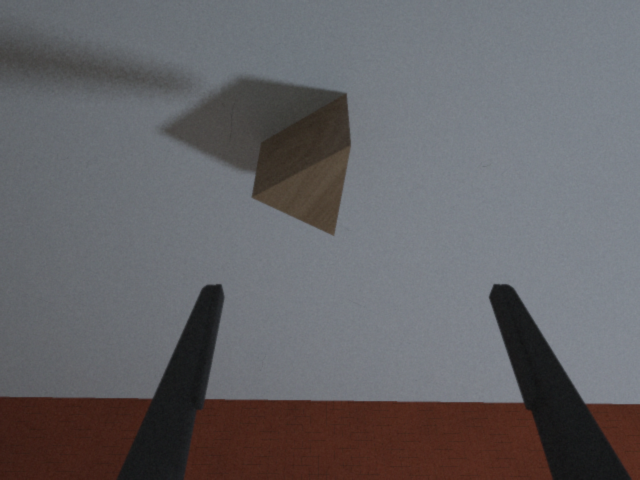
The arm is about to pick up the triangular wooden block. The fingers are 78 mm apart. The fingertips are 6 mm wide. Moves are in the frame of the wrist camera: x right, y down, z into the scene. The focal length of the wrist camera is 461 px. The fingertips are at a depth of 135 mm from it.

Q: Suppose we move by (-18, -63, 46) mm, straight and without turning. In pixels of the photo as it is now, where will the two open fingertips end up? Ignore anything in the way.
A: (201, 117) and (400, 116)

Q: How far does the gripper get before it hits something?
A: All the way
